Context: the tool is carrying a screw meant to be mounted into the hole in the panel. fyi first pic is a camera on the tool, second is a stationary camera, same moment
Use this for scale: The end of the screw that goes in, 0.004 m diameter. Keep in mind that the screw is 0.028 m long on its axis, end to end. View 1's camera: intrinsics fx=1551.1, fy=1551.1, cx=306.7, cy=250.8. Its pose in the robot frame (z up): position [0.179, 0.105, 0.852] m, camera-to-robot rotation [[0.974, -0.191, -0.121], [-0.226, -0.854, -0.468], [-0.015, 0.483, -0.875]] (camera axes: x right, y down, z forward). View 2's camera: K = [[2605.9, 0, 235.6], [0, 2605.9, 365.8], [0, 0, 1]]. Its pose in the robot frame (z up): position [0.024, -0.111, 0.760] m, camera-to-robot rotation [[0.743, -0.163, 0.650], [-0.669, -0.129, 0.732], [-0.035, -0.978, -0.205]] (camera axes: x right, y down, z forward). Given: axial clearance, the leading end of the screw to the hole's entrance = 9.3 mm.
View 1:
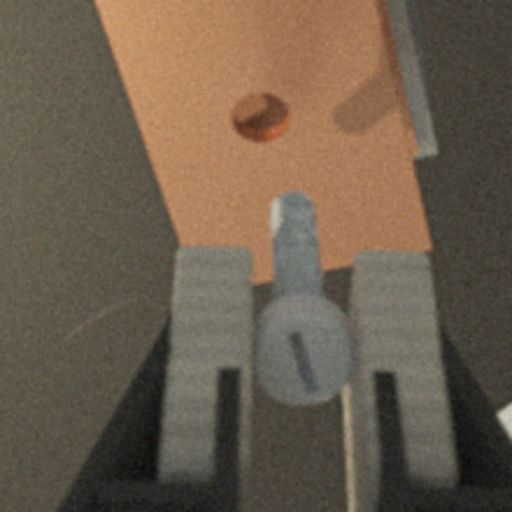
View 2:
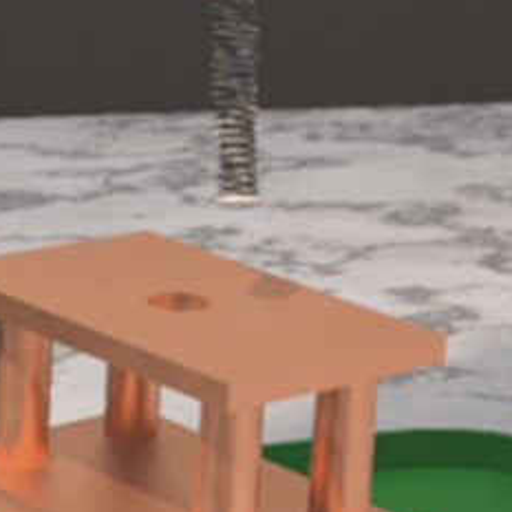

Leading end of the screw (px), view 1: (293, 210)
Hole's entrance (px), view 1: (261, 118)
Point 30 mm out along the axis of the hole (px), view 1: (258, 326)
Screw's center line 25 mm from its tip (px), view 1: (302, 345)
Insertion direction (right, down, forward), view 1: [-0.02, -0.60, 0.80]
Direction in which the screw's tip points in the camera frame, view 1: [-0.03, -0.42, 0.91]
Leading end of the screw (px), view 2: (238, 200)
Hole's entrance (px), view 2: (179, 301)
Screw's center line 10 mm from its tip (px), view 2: (235, 75)
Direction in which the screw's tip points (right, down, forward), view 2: [0.02, 0.99, 0.12]
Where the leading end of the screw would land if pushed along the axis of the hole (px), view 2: (232, 311)
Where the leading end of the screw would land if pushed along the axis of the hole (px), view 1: (292, 152)
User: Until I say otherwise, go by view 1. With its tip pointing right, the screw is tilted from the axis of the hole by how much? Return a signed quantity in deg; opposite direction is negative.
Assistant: -1
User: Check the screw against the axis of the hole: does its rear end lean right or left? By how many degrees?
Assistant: Right, 1°
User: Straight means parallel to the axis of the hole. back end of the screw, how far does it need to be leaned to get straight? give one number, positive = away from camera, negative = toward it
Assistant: +12°
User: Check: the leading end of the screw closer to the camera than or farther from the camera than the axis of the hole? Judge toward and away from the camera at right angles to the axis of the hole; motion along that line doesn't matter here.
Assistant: Farther
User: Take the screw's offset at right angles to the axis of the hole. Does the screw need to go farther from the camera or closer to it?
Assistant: Closer to the camera, by 3.8 mm.
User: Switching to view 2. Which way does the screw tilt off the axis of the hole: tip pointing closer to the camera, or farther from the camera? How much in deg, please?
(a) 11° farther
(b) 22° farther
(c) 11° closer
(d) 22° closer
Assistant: c
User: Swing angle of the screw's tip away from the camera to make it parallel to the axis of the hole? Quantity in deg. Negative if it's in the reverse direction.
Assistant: 11
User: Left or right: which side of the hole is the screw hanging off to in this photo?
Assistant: right
